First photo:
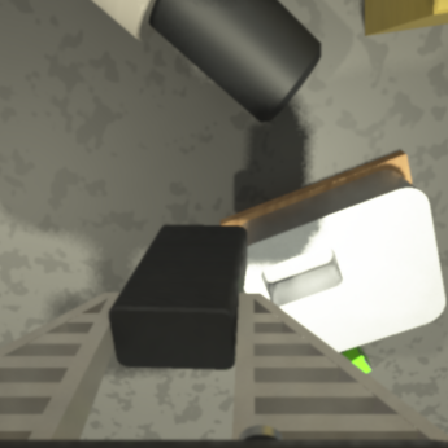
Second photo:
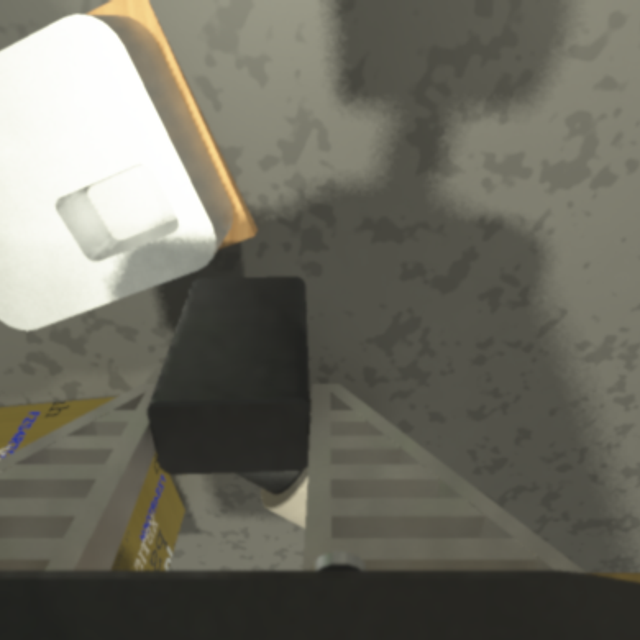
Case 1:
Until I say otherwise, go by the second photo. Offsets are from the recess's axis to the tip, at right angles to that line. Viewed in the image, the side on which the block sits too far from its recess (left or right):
Right

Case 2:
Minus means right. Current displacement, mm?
-32.3 mm

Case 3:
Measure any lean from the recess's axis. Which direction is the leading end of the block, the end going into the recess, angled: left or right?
left

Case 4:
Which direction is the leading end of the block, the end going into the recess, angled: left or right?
left

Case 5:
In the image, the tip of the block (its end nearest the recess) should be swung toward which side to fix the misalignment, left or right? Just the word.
right

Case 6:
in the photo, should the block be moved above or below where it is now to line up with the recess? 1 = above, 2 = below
1

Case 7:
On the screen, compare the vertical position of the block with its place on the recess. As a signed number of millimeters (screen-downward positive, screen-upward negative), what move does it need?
-17.4 mm

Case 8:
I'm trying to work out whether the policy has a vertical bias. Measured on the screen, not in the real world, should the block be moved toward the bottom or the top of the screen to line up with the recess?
Top

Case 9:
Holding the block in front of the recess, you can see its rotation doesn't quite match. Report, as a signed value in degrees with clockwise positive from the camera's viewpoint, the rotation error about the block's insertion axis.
+20.8 degrees

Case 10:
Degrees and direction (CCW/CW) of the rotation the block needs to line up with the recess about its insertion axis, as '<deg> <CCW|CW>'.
20.8 CCW
